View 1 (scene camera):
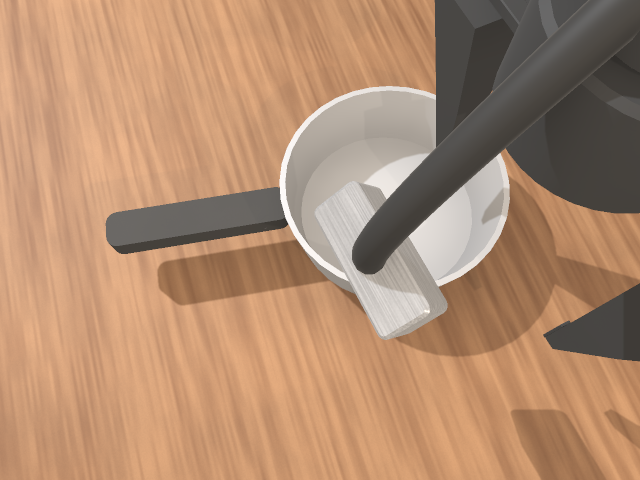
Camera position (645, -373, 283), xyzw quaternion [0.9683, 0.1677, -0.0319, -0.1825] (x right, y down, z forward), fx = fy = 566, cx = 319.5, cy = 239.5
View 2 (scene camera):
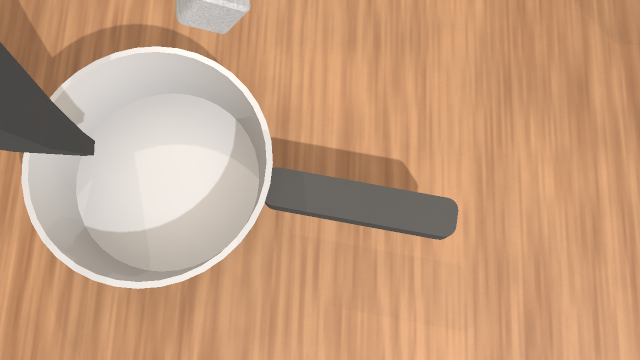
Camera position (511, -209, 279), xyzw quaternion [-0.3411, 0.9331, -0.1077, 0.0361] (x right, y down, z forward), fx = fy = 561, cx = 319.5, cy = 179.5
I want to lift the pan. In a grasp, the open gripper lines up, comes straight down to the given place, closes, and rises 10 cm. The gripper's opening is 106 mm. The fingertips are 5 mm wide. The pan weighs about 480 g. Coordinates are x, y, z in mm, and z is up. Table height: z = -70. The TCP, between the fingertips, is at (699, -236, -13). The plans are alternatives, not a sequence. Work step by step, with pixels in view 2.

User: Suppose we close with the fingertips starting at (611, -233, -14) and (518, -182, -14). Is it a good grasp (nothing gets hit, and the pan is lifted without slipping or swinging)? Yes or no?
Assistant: Open fingertips: (203, 152) and (271, 342)
Their height above the table: 56 mm
Way in: clear.
Between the pads: nothing. They close 9 mm short of it.
Answer: No

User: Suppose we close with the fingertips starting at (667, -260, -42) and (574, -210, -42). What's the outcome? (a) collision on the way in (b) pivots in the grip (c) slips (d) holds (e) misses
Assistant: Open fingertips: (175, 74) and (233, 235)
Their height above the table: 28 mm
Way in: a finger hits the pan at (169, 54).
Answer: a
